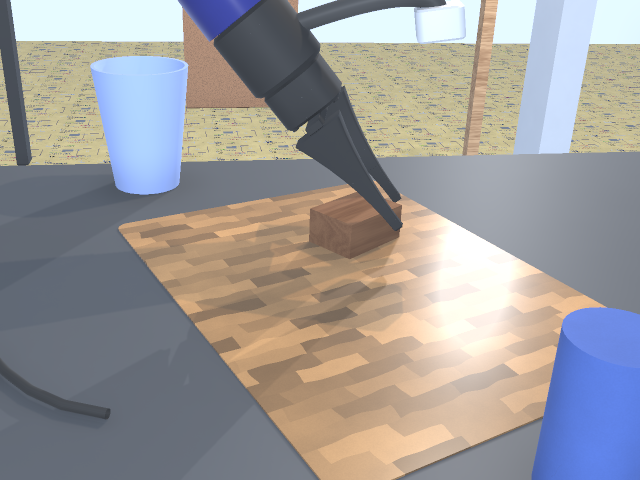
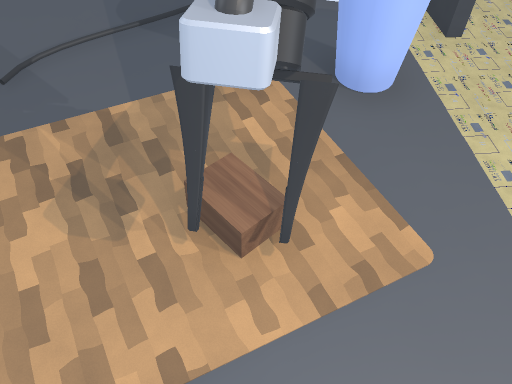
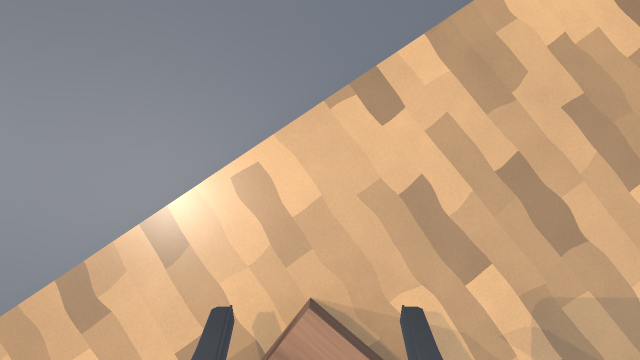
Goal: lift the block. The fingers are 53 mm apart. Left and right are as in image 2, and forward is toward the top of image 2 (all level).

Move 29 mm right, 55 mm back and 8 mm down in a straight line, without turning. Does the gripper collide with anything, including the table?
No.
